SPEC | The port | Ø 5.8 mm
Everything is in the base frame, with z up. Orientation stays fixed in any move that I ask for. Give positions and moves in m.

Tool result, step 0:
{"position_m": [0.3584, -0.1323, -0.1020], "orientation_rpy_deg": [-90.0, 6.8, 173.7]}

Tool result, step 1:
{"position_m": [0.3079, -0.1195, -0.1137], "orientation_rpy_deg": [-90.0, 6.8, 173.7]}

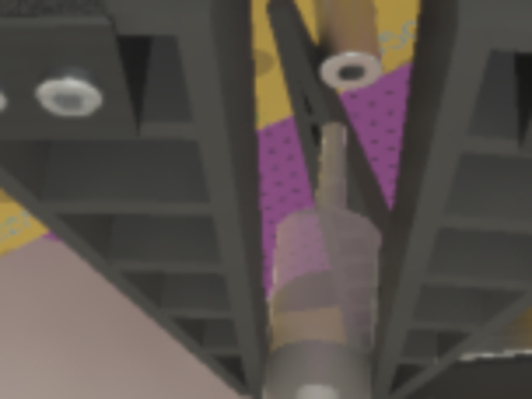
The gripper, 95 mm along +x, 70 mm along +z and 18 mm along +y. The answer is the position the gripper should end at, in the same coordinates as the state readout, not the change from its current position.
[0.4029, -0.1015, -0.0437]
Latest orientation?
[-90.0, 6.8, 173.7]
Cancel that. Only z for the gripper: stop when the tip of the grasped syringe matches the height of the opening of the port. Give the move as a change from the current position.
[0.0000, 0.0000, -0.0121]
